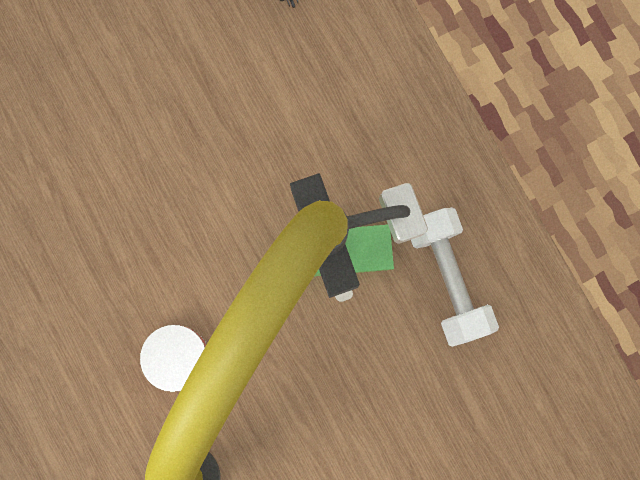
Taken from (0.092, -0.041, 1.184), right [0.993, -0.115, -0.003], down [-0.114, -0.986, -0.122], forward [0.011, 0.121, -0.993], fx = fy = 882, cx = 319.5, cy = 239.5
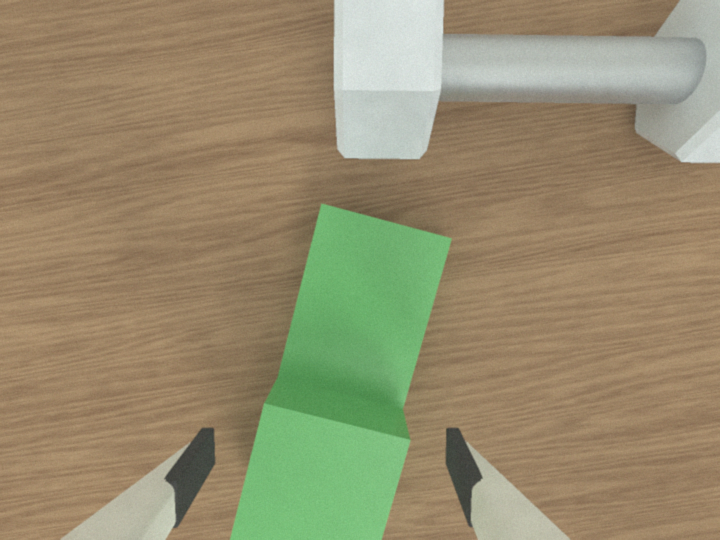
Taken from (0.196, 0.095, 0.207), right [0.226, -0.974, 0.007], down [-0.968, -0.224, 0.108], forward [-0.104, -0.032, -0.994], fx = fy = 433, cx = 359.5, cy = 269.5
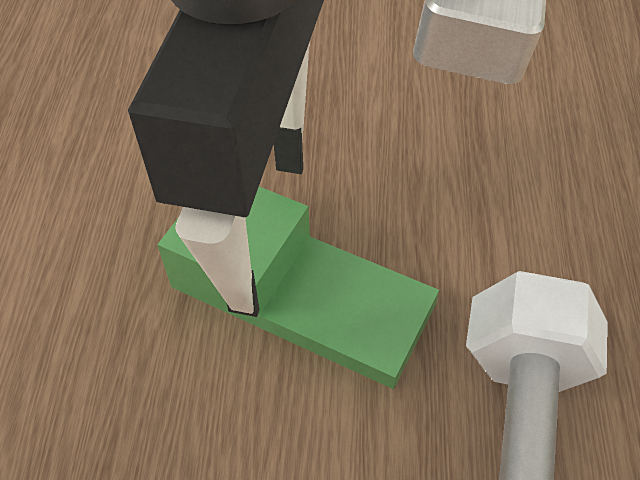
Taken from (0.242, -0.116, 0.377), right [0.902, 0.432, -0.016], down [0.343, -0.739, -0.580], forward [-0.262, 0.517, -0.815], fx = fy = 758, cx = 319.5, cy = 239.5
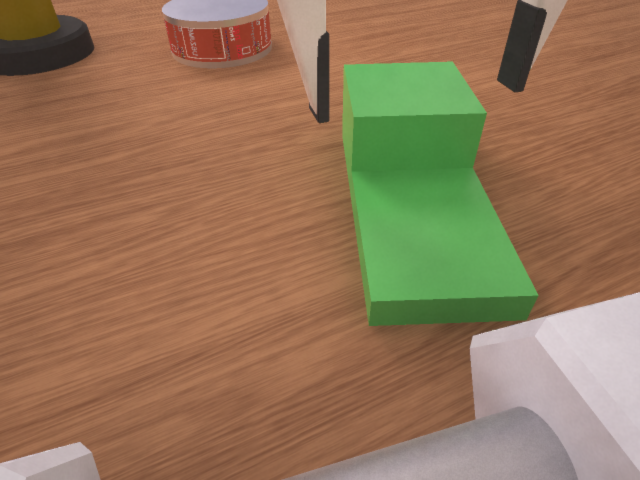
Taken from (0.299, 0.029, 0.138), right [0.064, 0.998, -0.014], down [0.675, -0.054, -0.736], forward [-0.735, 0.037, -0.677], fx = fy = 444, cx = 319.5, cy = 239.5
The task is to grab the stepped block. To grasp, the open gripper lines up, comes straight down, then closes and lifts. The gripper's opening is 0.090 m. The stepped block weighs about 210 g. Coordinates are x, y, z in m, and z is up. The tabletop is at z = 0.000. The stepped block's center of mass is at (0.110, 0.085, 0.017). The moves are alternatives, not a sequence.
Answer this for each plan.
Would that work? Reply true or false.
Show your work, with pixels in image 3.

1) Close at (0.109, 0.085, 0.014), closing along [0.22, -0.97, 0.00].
Open fingertips: (251, 337) and (291, 208)
Their height above the table: 0.014 m
Way in: clear.
The fingers overlap it by 0.030 m from their tips.
Width at the pads: 0.064 m
Once gripped, the pads press on it about 15° from head-on.
Weight: about 210 g
Center of mass: (272, 266), 0.002 m horizontally from the middle of where it's gripped
The pads can hold that.
Answer: true

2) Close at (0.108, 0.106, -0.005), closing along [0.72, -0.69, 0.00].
Open fingertips: (264, 204) and (312, 319)
Their height above the table: -0.005 m
Way in: a finger hits the stepped block at (300, 308).
Answer: false
